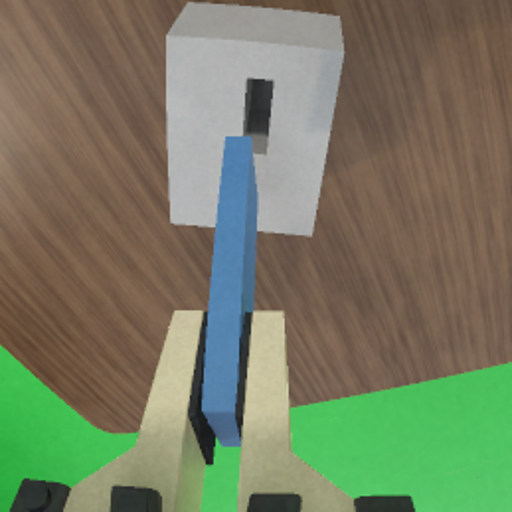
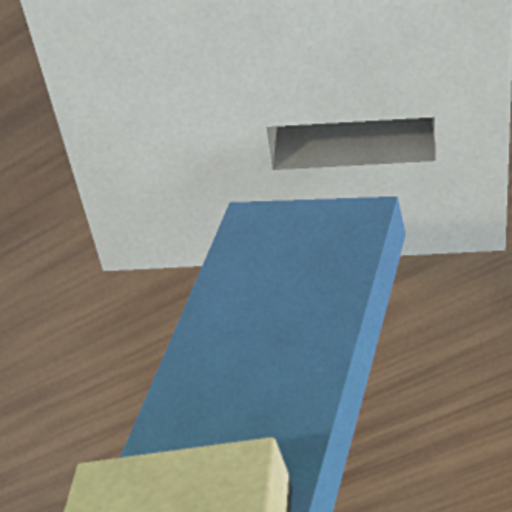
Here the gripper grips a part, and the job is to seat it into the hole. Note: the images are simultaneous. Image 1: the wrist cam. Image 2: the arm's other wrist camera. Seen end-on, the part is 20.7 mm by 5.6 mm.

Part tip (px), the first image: (242, 168)
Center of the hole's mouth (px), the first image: (257, 117)
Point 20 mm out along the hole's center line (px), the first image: (249, 161)
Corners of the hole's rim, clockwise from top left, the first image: (246, 77), (274, 80), (266, 154), (241, 152)
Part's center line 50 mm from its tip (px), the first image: (230, 372)
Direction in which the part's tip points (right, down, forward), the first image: [-0.02, -0.85, 0.52]
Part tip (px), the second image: (317, 217)
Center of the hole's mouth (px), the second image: (352, 144)
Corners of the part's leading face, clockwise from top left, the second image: (229, 201), (397, 195), (406, 233), (243, 237)
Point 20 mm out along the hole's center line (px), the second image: (350, 238)
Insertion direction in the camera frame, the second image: [0.00, -0.73, 0.68]
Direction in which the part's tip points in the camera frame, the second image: [0.20, -0.76, 0.62]
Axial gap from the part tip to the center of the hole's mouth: 0.0176 m
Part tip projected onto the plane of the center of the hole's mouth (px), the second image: (321, 135)
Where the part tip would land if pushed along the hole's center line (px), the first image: (249, 130)
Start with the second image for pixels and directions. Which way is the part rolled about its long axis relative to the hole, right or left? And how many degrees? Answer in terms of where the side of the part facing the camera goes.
Left, 8 degrees
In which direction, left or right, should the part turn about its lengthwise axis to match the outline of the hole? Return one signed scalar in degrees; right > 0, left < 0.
8
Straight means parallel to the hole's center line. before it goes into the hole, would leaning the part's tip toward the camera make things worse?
yes
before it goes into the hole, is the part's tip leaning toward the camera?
yes
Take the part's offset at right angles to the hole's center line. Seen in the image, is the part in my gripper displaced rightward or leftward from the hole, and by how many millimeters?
Leftward, 4.0 mm
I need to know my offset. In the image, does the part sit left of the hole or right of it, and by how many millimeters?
Left of it, 4.0 mm
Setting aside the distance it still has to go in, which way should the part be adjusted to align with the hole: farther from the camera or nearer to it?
Farther
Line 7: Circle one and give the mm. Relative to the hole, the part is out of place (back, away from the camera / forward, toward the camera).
Forward, toward the camera, 1.2 mm
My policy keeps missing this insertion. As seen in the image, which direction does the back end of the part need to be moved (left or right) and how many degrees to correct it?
Right, 11 degrees
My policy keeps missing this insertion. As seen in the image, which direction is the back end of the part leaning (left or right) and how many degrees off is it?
Left, 11 degrees
